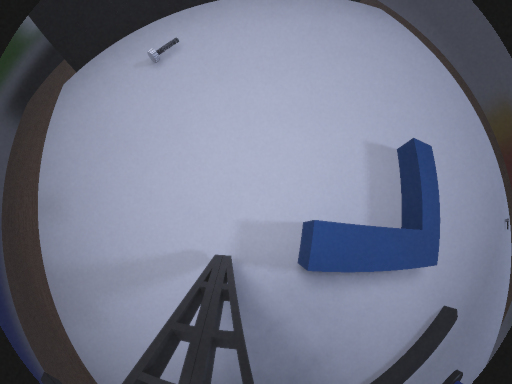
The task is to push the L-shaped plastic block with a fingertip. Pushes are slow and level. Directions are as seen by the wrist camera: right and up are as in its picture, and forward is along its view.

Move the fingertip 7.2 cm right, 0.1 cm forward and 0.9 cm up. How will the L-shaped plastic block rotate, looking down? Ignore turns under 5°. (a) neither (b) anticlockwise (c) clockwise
a

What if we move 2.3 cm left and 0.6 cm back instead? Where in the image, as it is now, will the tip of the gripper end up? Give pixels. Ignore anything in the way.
[183, 261]

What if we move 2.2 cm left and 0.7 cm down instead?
[188, 267]

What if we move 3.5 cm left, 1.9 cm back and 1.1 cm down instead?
[156, 284]

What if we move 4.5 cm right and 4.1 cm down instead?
[296, 313]

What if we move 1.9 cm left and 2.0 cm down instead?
[195, 286]
